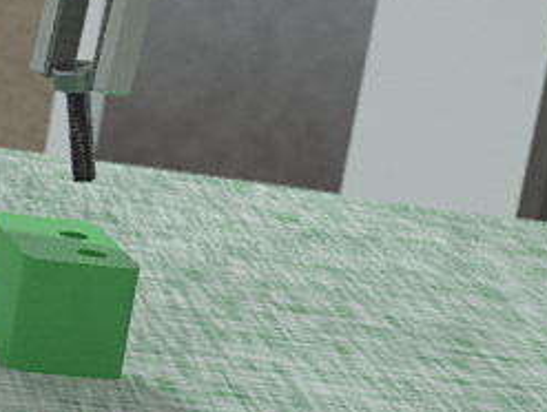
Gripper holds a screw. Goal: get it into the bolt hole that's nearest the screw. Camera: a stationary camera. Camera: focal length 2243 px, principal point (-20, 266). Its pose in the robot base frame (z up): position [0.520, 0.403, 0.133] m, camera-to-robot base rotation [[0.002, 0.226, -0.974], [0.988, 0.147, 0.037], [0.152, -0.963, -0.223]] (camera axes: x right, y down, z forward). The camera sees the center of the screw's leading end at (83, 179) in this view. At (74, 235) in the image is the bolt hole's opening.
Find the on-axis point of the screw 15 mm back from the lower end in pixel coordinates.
(79, 118)
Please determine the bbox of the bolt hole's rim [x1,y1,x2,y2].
[58, 231, 89, 239]
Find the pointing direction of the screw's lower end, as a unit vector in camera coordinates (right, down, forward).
[0.08, 0.93, 0.36]
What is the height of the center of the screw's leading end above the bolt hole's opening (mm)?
13.6
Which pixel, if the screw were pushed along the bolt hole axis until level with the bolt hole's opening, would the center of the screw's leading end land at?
(74, 235)
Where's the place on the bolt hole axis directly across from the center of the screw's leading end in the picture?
(83, 178)
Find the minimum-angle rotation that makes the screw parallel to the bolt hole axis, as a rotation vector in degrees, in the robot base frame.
[-13, -8, 0]
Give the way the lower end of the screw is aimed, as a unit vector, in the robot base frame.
[-0.14, 0.23, -0.96]
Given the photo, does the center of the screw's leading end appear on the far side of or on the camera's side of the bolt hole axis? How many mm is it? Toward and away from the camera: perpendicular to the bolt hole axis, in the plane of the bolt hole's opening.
Unclear from this view: somewhere between 8.0 mm to the camera's side and 4.0 mm to the far side. I'd look again from closer, or from another side.
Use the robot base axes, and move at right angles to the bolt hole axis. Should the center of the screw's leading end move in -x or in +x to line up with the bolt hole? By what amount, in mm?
Unclear from this view: probably between 4.0 mm -x and 6.0 mm +x. I'd look again from closer, or from another side.
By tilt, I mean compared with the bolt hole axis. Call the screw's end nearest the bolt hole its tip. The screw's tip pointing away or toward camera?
away
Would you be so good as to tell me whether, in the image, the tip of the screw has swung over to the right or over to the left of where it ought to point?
It has swung 13° over to the right.
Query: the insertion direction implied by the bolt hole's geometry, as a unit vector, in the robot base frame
[0.00, 0.00, -1.00]
